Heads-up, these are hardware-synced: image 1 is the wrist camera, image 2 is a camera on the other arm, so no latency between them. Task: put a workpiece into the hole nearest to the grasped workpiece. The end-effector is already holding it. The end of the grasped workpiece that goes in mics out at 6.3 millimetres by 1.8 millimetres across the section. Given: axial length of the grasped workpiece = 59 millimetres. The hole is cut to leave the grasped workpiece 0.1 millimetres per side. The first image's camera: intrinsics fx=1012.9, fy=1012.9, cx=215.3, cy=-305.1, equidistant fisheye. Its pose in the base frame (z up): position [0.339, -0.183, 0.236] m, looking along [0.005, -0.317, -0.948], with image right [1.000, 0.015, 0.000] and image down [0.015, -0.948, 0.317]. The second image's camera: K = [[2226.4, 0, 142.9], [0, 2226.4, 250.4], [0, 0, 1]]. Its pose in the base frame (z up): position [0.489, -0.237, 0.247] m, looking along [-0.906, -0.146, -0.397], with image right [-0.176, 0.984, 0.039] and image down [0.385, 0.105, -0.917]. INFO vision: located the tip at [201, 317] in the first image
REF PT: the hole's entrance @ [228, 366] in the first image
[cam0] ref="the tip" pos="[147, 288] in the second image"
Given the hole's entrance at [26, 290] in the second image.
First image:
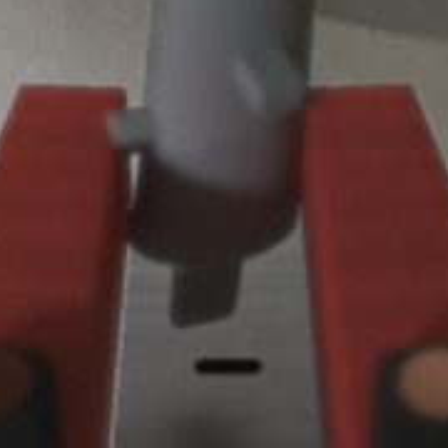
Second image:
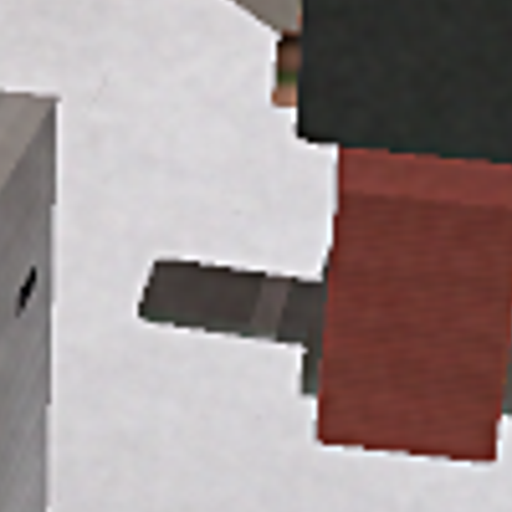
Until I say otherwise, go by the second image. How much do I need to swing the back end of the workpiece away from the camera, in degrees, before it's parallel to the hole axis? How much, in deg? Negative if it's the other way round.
4
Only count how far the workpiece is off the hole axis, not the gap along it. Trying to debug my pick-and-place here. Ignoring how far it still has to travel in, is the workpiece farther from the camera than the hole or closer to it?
Farther
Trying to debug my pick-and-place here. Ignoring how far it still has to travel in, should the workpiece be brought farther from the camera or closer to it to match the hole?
Closer
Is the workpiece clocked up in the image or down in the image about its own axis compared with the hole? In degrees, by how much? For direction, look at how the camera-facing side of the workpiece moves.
20° down
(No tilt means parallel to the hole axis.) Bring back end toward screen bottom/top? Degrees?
Toward screen top, 3°
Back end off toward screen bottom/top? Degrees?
Toward screen bottom, 3°
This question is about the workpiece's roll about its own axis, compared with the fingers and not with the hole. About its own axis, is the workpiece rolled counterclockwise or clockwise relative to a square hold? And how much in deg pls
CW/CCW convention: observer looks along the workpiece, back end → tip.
20° counterclockwise
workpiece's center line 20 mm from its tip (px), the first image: [221, 168]
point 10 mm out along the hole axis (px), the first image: [229, 308]
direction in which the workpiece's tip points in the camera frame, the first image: [-0.09, 0.95, 0.30]
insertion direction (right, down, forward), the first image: [0.00, 0.95, 0.32]
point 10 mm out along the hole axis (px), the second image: [159, 304]
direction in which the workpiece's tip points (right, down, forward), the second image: [-0.97, -0.15, 0.20]
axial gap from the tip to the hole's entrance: 9 mm
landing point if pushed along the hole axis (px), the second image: [33, 276]
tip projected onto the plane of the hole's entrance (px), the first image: [202, 367]
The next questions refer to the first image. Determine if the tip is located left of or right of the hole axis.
left
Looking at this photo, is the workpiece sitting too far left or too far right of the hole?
It's sitting too far left.
